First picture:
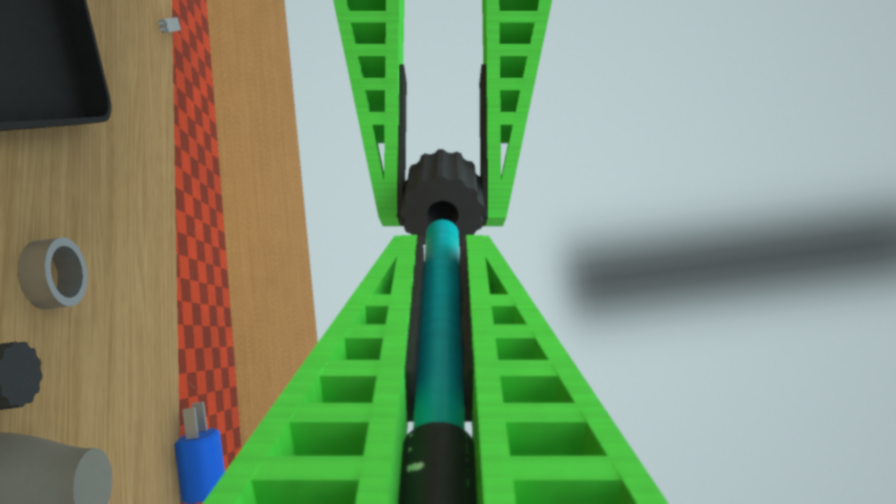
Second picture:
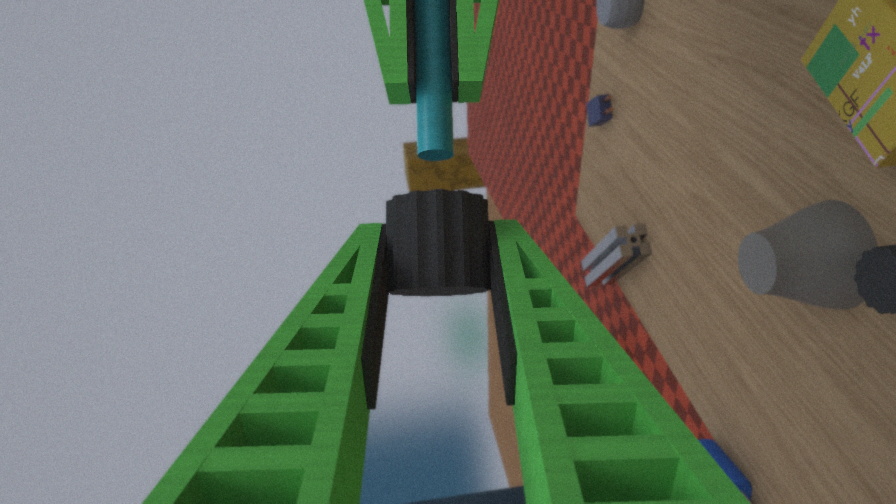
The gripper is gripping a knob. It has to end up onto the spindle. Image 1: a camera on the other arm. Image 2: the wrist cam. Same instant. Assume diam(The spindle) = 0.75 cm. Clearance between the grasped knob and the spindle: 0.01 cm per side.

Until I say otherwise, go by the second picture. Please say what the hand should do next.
It's lined up and straight, so guide it straight on.
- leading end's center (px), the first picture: (442,215)
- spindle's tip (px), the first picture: (442,234)
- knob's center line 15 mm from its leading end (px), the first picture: (443,189)
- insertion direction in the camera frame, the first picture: [0.00, 0.50, -0.87]
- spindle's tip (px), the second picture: (435,155)
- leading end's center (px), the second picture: (436,202)
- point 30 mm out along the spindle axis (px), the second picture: (439,301)
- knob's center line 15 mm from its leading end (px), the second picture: (438,275)
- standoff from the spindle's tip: 9.9 mm
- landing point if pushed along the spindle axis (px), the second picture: (435,155)
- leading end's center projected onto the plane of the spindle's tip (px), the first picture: (442,234)
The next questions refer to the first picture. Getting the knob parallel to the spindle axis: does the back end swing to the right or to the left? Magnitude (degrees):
0.0°
